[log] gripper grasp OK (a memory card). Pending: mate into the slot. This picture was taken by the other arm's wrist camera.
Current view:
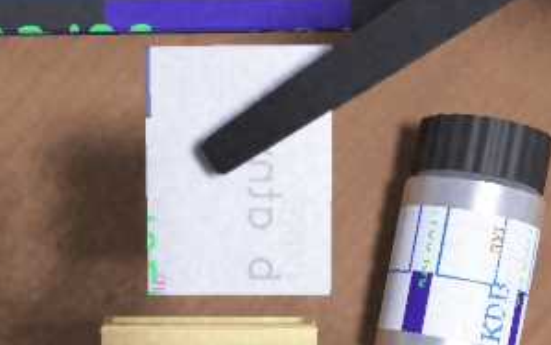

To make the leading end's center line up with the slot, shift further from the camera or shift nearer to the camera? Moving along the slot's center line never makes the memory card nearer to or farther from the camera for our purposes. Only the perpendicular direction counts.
nearer
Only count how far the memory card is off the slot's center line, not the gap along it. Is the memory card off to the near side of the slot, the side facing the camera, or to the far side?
far
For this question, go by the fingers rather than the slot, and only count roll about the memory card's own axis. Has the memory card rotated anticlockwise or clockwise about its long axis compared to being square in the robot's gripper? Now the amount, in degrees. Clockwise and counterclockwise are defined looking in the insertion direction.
anticlockwise, 2°
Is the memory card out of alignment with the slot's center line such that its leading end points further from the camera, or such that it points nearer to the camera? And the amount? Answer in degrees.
nearer, 7°
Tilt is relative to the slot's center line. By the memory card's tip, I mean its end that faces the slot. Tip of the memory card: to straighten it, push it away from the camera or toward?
Away
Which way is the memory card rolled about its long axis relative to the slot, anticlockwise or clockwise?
clockwise
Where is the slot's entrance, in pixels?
(209, 320)
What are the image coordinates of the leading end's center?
(239, 294)
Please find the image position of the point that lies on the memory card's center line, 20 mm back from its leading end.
(238, 141)
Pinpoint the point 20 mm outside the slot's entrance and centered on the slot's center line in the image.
(208, 164)
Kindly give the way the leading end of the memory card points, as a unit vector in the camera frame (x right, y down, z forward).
[0.00, 0.98, 0.18]
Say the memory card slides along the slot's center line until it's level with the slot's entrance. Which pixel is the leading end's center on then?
(239, 308)
